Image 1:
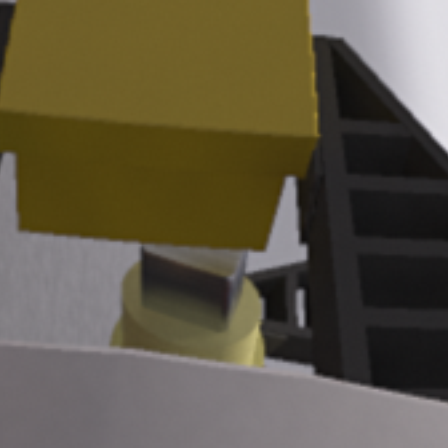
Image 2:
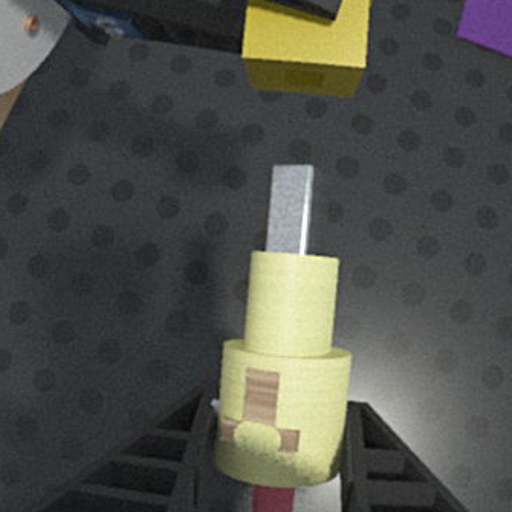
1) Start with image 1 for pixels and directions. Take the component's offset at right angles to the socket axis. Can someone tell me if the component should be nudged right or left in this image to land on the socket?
It should be nudged left.

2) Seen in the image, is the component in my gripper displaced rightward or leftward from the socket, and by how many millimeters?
Rightward, 7.4 mm

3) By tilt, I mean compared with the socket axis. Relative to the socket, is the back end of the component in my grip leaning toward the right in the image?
Yes

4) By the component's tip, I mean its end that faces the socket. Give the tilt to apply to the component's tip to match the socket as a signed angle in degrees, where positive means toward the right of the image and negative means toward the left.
+3°

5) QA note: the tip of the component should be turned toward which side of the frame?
Right

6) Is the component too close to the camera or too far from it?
Too far

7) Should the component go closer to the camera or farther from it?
Closer

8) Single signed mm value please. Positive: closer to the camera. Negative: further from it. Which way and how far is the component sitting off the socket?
-2.2
